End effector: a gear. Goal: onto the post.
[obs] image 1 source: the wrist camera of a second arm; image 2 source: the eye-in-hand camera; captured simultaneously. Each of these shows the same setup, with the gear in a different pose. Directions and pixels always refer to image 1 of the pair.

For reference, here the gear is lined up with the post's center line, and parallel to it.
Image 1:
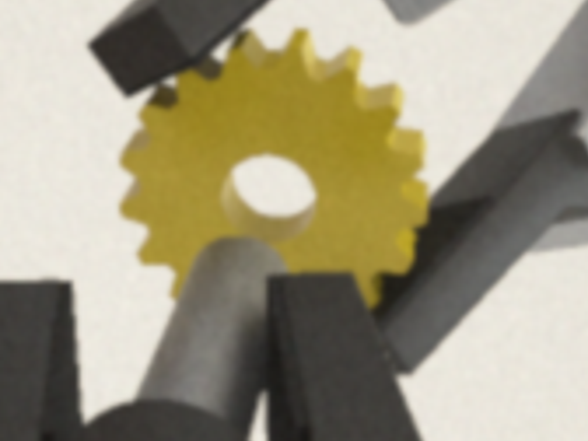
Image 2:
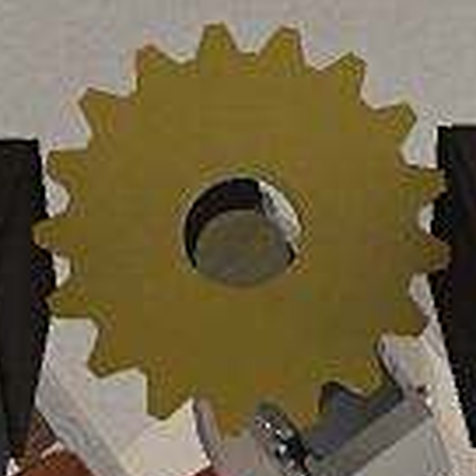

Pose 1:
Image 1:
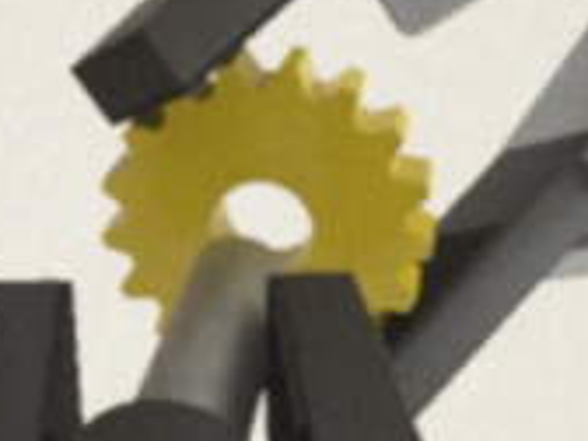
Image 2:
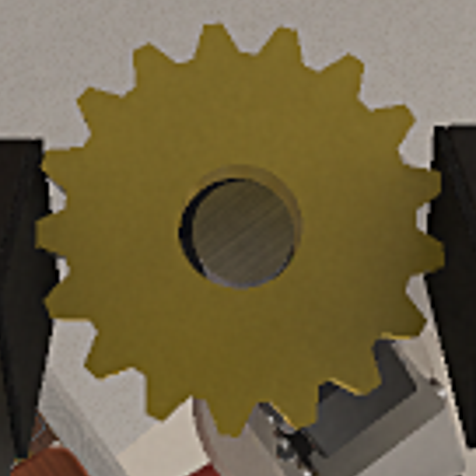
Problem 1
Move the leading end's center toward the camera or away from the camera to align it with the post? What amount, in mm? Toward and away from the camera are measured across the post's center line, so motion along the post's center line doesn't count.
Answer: 2 mm away

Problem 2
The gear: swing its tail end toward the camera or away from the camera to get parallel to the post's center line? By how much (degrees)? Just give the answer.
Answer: 2° toward

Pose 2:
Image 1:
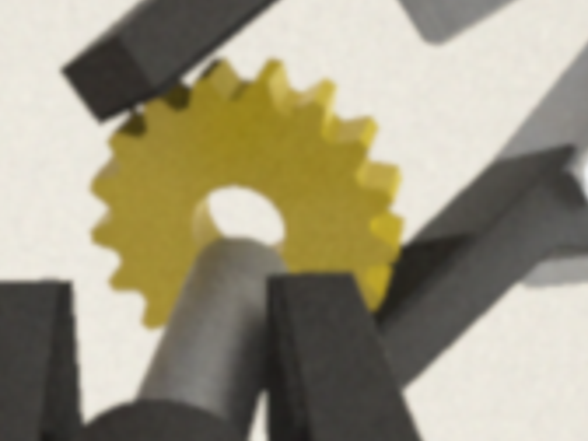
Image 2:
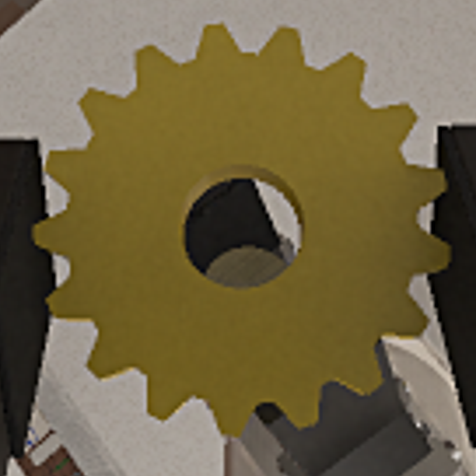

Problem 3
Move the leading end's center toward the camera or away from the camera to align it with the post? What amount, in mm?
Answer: 4 mm toward

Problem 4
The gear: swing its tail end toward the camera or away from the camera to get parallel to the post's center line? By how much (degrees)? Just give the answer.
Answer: 1° away

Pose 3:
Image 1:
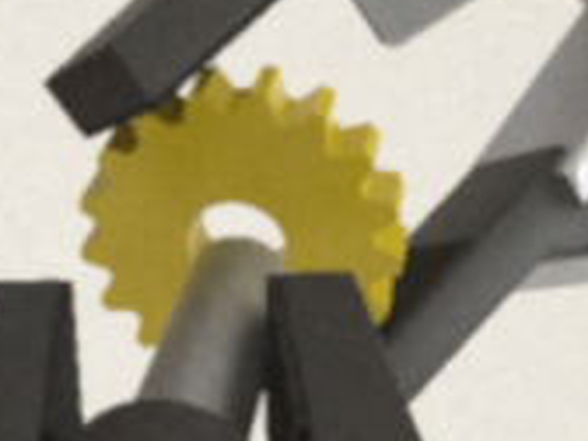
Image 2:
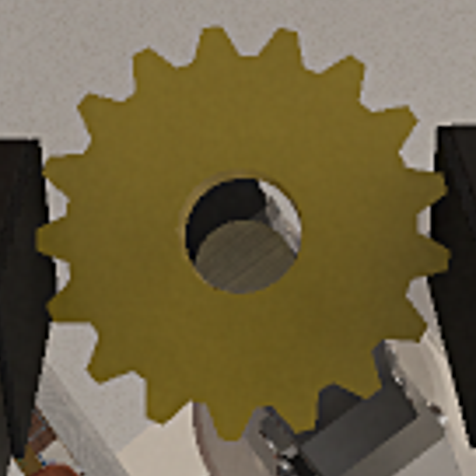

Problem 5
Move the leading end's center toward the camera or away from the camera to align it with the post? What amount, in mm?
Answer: 2 mm toward

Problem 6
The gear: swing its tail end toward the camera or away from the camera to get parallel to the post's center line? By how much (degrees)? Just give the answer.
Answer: 3° away

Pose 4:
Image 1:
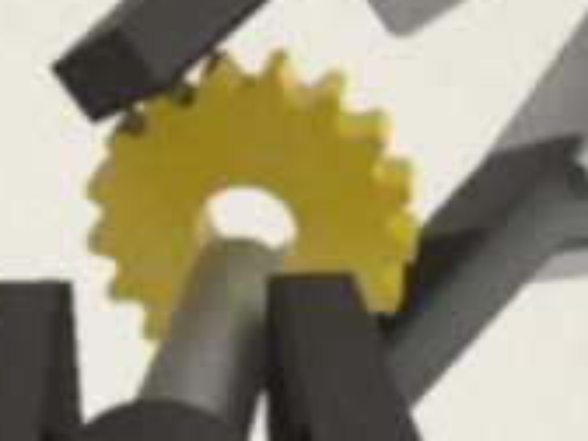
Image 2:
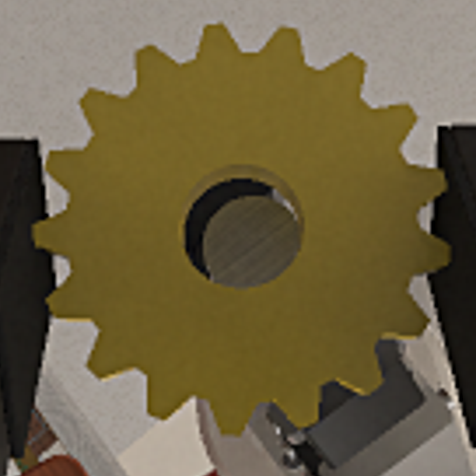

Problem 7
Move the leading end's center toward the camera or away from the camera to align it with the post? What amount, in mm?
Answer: 1 mm away

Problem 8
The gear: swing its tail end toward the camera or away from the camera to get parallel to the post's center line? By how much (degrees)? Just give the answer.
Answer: 0°

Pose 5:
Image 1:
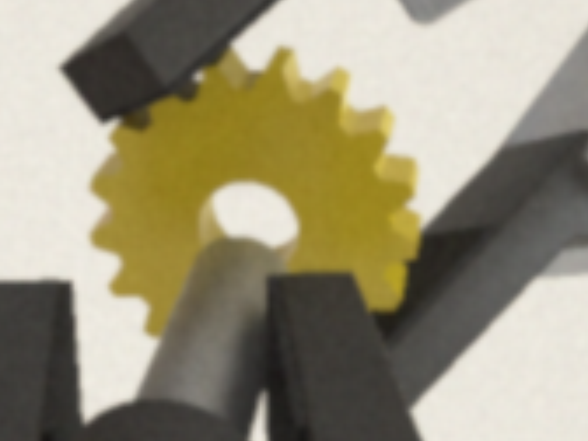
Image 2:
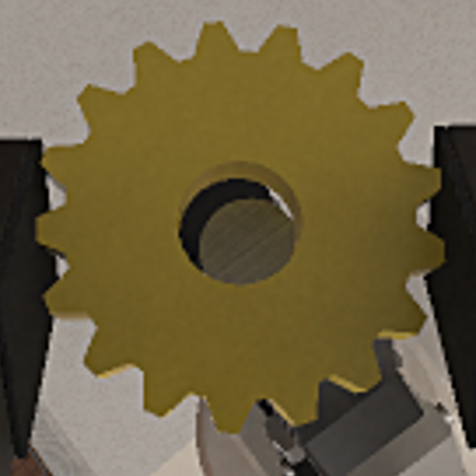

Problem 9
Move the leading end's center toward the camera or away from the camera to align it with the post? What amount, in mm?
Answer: 1 mm away

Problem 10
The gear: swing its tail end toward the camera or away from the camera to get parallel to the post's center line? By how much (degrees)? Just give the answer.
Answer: 1° toward
